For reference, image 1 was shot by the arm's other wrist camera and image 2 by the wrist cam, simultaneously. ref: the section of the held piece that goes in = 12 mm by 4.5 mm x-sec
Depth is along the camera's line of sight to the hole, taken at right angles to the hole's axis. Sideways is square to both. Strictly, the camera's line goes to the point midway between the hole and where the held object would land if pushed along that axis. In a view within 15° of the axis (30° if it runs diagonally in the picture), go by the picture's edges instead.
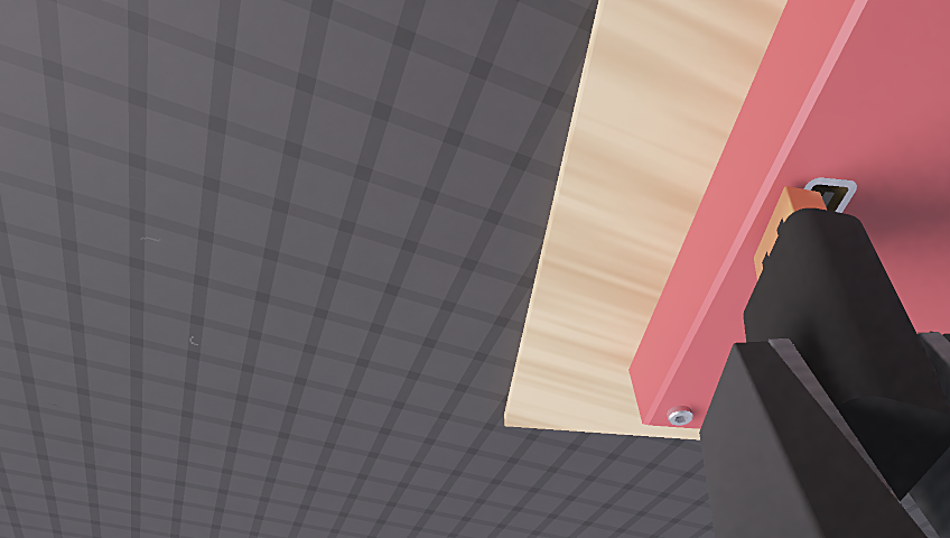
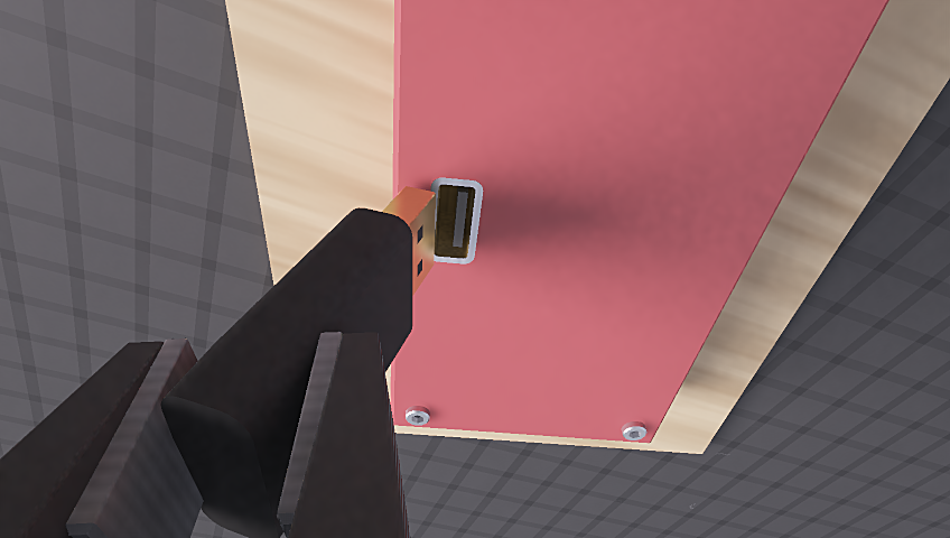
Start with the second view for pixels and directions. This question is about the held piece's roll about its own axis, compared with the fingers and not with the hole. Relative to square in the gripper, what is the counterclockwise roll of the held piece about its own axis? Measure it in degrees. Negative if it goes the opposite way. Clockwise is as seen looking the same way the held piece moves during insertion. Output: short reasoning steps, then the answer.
Across its leading end, its midline runs from x=405, y=223 to x=435, y=230
Square in the fingers, that would run from x=405, y=224 to x=435, y=228
So it's rolled about 5° clockwise
=> -5

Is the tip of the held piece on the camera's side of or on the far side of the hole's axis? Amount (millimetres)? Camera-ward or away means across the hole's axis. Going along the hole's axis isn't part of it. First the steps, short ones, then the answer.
The second view: leading end at x=420, y=226, hole at x=453, y=223
The first view: leading end at x=785, y=226, hole at x=809, y=223
Let g be the gap along the axis, d the offset away from the second view's camera, and s the offset to the right in the second view
s ≈ -4.6 mm
In the second view it looks 0.8 mm out along the axis: 0.58 g + 0.81 d + 0.04 s = 0.8
In the first view it looks -2.7 mm across the axis (right is positive): -0.8 d + 0.6 s = -2.7
Solving: g = 1.8 mm, d = -0.1 mm
=> Camera's side, 0.1 mm

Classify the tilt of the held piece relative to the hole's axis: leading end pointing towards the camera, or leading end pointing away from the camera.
Away

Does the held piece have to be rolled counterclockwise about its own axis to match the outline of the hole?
No

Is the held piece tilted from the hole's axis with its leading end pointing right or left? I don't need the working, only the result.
Right

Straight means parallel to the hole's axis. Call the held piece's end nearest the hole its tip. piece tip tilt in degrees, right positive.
18

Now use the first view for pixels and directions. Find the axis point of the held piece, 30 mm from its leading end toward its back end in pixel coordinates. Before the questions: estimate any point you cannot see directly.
x=825, y=375

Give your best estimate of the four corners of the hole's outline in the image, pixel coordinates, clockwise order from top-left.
x=814, y=183, x=850, y=187, x=805, y=258, x=773, y=255

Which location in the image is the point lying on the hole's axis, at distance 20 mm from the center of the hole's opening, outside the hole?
x=886, y=323

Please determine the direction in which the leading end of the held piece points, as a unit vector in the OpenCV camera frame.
[0.30, -0.54, 0.78]

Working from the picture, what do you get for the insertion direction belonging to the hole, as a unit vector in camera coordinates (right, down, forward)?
[0.01, -0.64, 0.77]

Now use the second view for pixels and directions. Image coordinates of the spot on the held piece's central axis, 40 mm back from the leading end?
x=238, y=458

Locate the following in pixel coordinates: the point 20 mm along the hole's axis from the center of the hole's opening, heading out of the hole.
x=446, y=323

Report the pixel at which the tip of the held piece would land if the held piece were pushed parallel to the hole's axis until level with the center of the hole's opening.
x=421, y=218

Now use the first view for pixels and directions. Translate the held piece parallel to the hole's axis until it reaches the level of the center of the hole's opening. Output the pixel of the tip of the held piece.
x=779, y=218

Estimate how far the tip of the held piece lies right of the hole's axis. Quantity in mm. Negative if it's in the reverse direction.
-2.7
